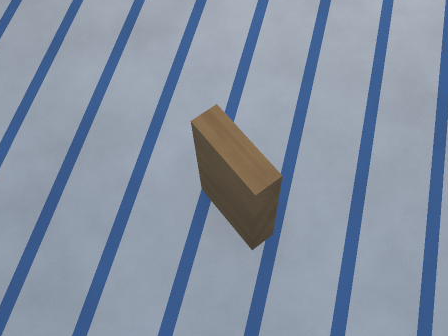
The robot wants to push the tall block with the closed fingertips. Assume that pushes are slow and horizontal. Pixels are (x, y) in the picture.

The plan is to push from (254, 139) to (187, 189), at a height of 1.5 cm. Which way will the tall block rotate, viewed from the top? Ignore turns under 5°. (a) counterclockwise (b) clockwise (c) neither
a
